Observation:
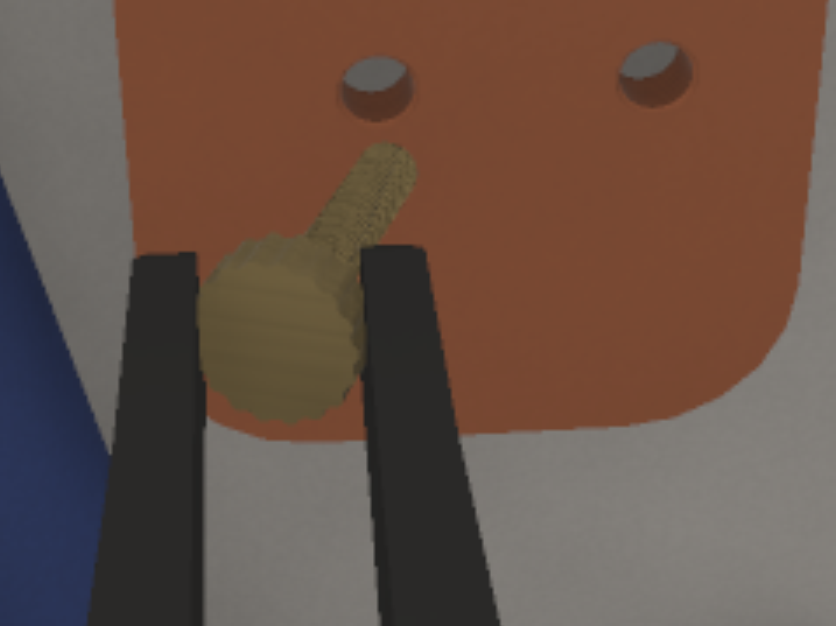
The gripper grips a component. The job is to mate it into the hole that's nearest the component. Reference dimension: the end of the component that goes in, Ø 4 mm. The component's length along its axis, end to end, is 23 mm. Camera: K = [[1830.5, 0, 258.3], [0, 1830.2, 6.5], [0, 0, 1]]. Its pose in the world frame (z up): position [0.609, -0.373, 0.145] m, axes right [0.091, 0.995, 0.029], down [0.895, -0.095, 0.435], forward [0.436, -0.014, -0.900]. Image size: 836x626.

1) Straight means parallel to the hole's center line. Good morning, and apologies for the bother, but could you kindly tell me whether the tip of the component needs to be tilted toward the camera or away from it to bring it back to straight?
Toward

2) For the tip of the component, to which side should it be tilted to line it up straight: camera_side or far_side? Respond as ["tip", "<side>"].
["tip", "camera_side"]
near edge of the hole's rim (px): (372, 60)

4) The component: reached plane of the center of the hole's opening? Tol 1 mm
no
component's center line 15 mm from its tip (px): (318, 274)
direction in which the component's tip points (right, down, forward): [0.33, -0.32, 0.89]
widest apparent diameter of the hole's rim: 74 px
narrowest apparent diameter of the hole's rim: 64 px

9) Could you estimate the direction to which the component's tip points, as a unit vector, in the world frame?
[0.13, 0.35, -0.93]

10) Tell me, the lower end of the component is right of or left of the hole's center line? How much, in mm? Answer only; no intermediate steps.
0 mm

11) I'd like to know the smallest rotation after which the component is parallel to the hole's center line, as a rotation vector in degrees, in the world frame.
[-20, 8, 0]
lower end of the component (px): (388, 169)

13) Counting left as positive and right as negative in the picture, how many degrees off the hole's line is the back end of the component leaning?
19°

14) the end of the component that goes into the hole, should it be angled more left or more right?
left

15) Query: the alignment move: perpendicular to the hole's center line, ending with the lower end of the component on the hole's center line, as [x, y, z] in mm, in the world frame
[0.0, 0.2, 0.0]
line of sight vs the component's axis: 29 degrees
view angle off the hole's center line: 29 degrees
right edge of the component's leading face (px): (418, 167)
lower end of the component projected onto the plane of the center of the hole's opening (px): (374, 92)
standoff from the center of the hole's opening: 10 mm
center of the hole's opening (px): (377, 92)
